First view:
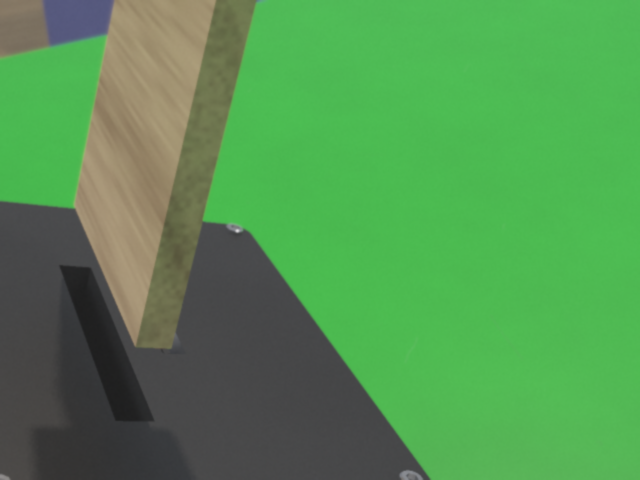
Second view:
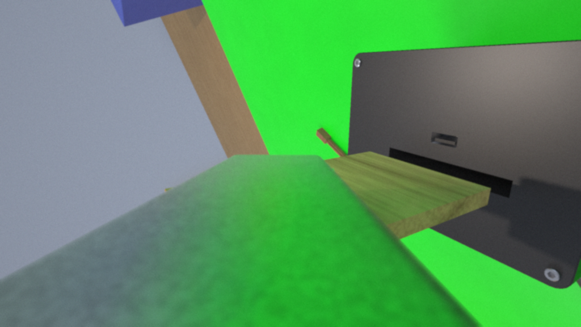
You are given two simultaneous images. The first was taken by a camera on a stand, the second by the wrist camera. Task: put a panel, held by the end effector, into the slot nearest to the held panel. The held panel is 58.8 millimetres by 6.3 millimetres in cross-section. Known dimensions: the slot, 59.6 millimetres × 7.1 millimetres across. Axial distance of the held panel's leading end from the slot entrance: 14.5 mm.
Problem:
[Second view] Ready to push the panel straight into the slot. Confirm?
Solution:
Yes. It's lined up and straight, so push it straight in.
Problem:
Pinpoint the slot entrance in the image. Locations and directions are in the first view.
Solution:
(101, 334)
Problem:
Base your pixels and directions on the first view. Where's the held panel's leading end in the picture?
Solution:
(117, 269)
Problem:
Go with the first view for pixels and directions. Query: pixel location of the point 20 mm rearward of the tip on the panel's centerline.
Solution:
(137, 174)
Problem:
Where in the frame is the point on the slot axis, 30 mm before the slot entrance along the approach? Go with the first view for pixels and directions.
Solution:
(132, 195)
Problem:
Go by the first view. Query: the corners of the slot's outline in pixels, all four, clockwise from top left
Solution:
(58, 264), (90, 267), (155, 421), (115, 421)
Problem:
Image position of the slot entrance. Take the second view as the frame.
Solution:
(439, 168)
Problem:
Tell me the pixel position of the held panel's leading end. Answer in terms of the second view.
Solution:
(418, 173)
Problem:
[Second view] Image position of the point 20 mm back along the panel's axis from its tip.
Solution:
(386, 181)
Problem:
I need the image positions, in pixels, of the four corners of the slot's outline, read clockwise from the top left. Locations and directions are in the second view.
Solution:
(389, 147), (513, 180), (509, 198), (388, 160)
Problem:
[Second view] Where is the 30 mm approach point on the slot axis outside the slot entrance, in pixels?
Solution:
(393, 180)
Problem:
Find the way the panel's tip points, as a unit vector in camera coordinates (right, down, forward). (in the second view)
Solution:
[0.86, -0.15, 0.49]
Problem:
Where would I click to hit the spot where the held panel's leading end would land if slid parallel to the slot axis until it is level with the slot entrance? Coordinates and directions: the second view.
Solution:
(439, 168)
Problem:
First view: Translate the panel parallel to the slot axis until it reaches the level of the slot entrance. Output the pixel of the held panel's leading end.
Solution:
(102, 334)
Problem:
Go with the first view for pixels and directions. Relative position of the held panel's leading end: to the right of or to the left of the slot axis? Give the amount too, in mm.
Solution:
0 mm
